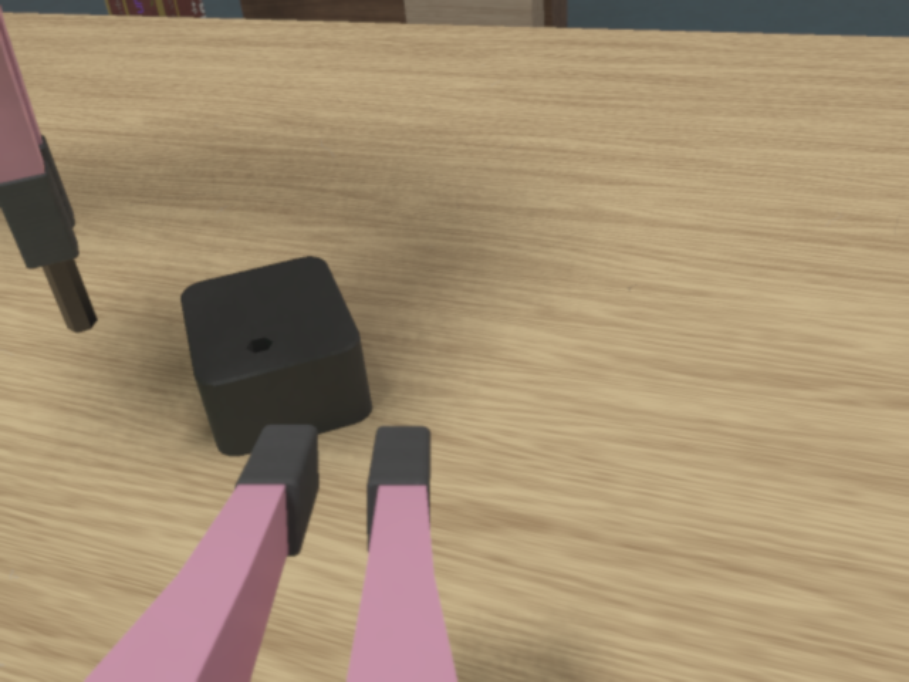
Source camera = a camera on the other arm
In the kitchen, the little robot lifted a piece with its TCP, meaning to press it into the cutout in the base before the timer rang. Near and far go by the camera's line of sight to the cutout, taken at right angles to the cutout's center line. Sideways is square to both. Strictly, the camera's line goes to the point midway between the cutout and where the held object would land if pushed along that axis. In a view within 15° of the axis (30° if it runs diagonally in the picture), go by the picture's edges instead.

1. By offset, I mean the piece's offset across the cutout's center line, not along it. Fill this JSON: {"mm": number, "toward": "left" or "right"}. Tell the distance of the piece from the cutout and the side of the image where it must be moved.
{"mm": 41.2, "toward": "right"}
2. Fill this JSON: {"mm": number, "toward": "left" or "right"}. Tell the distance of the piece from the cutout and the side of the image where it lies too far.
{"mm": 41.2, "toward": "left"}
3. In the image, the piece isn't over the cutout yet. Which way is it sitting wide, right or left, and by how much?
Left, 41.2 mm
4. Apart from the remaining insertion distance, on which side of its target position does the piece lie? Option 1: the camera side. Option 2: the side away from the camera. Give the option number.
1
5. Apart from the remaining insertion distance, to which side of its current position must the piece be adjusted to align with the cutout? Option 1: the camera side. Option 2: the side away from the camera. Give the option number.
2
